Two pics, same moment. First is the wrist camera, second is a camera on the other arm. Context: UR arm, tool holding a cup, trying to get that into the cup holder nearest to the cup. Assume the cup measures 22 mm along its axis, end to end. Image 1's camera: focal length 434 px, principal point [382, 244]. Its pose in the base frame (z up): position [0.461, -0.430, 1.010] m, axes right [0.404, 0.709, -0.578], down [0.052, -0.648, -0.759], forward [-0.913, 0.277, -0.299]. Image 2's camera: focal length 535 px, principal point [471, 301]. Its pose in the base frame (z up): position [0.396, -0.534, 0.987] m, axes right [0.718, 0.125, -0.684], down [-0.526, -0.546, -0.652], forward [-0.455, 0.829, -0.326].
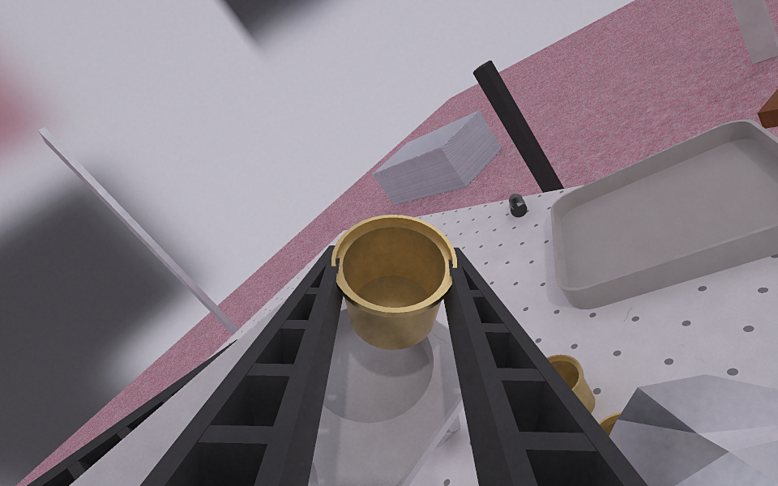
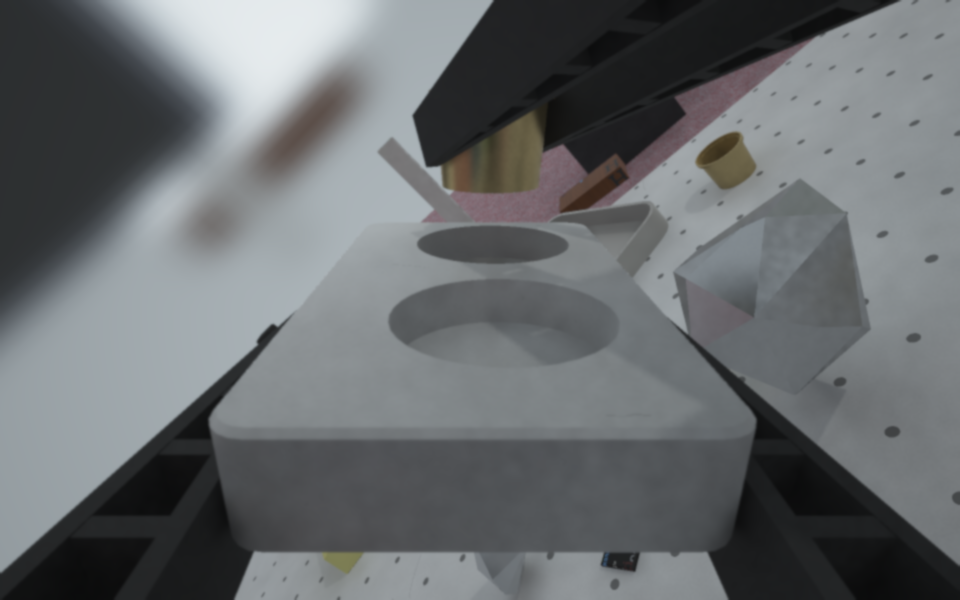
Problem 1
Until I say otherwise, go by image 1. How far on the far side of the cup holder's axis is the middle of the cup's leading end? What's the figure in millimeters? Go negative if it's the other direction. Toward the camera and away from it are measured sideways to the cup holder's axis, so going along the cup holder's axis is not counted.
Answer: 8.2
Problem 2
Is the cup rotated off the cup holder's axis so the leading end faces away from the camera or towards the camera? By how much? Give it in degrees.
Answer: 0°
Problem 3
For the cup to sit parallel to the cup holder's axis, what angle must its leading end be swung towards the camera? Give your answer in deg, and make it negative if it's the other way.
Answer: 0
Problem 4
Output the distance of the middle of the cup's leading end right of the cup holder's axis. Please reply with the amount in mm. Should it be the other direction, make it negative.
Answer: 6.4
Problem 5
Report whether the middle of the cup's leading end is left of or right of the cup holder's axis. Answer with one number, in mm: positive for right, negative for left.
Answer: 6.4
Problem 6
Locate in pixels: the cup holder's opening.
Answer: [369, 357]
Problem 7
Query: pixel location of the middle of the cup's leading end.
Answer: [392, 310]
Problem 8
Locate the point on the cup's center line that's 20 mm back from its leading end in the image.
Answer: [393, 264]
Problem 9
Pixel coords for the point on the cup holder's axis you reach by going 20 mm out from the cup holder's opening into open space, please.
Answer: [367, 320]
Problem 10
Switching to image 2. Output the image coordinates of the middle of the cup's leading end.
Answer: [490, 185]
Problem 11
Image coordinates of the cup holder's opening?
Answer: [492, 242]
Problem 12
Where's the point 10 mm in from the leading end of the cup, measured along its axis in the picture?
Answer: [490, 143]
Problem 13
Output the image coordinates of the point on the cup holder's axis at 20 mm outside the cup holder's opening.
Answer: [493, 155]
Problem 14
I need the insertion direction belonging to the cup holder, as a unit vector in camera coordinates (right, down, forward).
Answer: [0.00, 0.94, 0.35]
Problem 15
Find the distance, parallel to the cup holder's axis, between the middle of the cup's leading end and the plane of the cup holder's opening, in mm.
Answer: 11.8 mm
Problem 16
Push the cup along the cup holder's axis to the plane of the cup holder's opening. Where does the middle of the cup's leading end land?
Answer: [489, 232]
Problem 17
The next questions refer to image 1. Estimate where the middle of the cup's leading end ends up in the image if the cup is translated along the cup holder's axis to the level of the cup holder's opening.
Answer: [391, 331]
